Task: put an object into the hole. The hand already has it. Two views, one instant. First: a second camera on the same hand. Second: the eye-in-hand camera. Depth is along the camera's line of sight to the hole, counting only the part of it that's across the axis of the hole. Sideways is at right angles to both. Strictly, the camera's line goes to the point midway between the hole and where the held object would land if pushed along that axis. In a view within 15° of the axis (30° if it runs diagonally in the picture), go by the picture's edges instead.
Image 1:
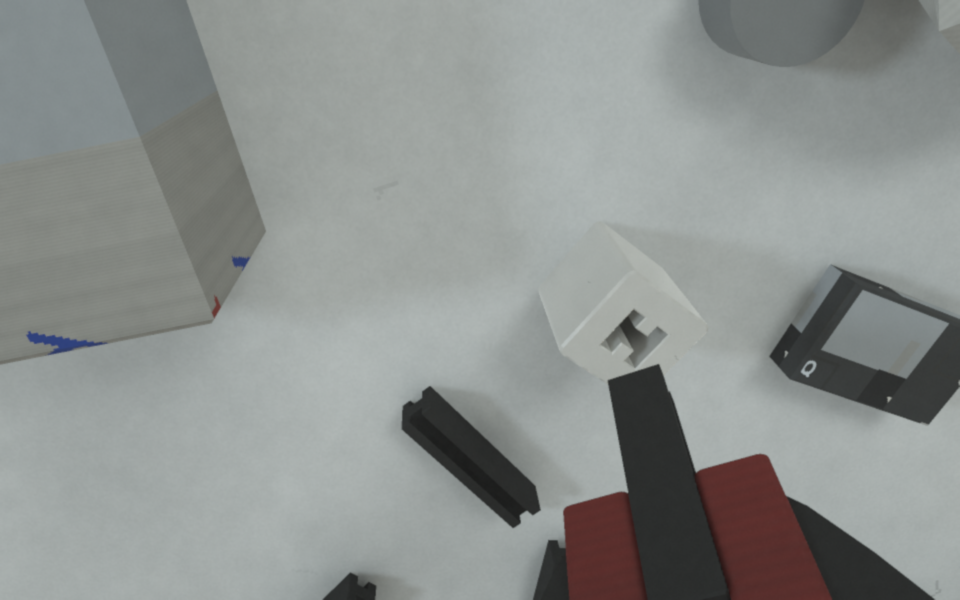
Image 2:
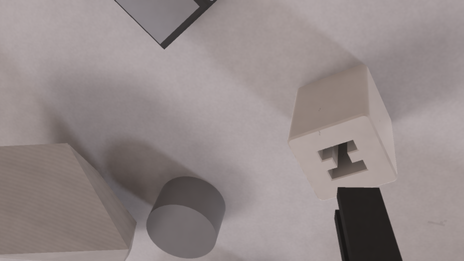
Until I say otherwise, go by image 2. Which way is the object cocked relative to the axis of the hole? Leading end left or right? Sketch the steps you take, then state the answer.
Leading end at (356, 202)
10 mm back along its center line: (365, 241)
If it were straight, that would be at (356, 242)
The difference has a component of 9.5 px right
At about 6.35 px/mm, that's 9.5 / 6.35 = 1.5 mm
Its tail end leans asin(1.5 / 10) = 9° that way, so its leading end points left
Answer: left
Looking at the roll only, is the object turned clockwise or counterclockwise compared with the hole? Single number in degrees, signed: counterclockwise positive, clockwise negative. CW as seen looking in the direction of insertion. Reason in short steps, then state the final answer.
Across its leading end, its midline runs from (335, 202) to (376, 202)
Matched to the hole, that would run from (337, 209) to (375, 195)
So it's rolled about 28° clockwise
Answer: -28
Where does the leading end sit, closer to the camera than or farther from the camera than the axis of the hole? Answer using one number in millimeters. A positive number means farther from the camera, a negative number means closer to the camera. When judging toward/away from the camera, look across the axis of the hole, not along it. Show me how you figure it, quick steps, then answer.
Image 2: leading end at (356, 202), hole at (342, 160)
Image 1: leading end at (640, 390), hole at (634, 340)
Let g be the gap along the axis, d the offset away from image 2's camera, and s the offset to the right in image 2
s ≈ 2.6 mm
In image 2 it looks 7.3 mm out along the axis: 0.58 g + 0.81 d - 0.02 s = 7.3
In image 1 it looks 6.3 mm out along the axis: 0.56 g - 0.83 d - 0.01 s = 6.3
Solving: g = 12.0 mm, d = 0.5 mm
Answer: 0.5
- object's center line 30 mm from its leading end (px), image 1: (688, 582)
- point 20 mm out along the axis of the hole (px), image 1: (679, 419)
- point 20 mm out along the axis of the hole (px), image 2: (340, 230)
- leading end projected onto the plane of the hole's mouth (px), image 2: (355, 163)
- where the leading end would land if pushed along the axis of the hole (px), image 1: (618, 345)
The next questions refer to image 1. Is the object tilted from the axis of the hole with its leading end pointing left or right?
right
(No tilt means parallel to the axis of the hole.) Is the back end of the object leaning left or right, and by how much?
Left, 9°
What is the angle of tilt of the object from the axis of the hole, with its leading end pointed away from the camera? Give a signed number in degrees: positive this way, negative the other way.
-1
